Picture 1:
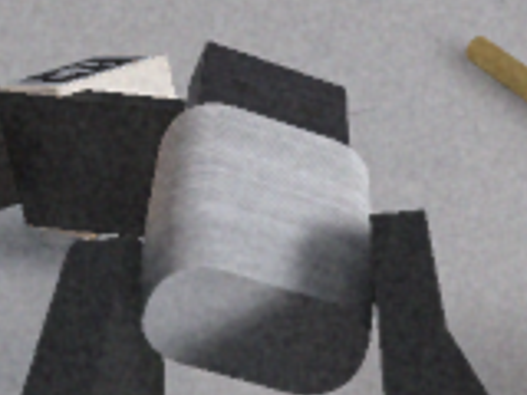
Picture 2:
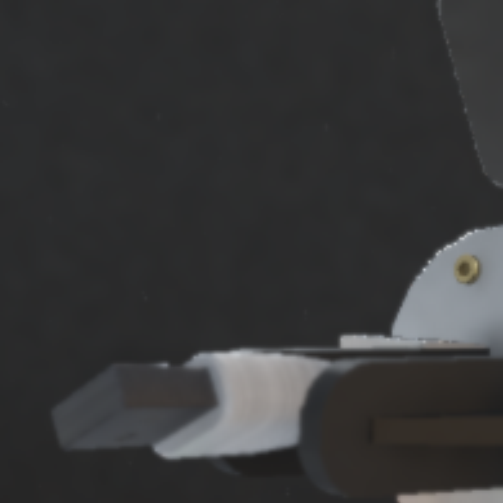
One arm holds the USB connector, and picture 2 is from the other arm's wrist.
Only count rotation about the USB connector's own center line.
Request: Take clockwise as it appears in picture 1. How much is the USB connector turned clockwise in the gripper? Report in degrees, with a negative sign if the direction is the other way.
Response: 27.2
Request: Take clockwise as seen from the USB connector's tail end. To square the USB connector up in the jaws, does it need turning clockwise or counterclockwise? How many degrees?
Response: Counterclockwise, 27.2°
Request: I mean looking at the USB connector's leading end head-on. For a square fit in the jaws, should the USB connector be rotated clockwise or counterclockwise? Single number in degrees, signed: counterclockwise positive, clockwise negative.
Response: -27.2
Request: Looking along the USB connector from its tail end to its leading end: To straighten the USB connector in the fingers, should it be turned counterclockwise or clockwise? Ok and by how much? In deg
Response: Counterclockwise, 27.2°
